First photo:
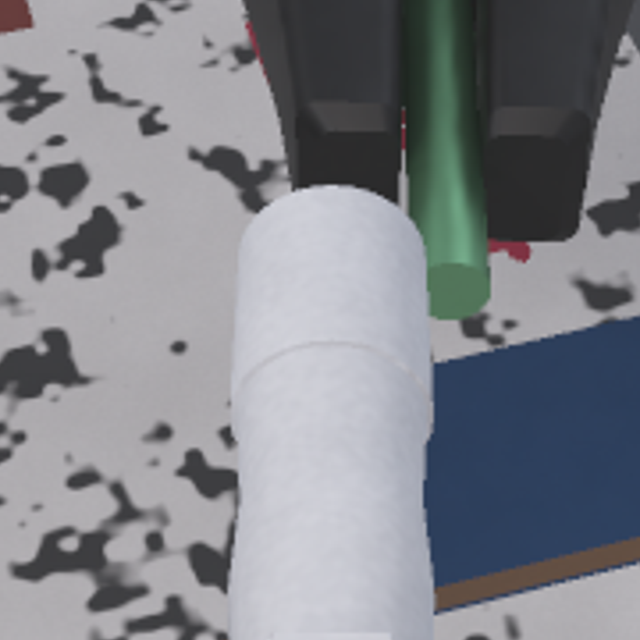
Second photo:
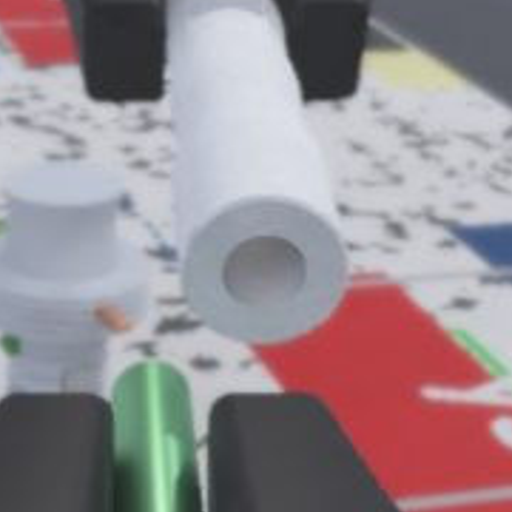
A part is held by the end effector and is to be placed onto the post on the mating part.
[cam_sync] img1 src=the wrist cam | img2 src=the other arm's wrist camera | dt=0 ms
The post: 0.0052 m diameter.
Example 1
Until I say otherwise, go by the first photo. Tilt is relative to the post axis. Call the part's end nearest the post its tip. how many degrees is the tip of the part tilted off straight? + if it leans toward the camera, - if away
-6°
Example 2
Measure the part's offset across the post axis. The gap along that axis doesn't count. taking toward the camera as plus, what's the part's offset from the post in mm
+7 mm
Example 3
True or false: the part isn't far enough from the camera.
True
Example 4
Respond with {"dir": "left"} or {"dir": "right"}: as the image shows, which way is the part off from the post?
{"dir": "left"}
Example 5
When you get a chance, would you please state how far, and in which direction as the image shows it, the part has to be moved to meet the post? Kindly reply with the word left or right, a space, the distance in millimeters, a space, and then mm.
right 7 mm
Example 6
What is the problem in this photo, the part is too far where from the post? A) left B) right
A
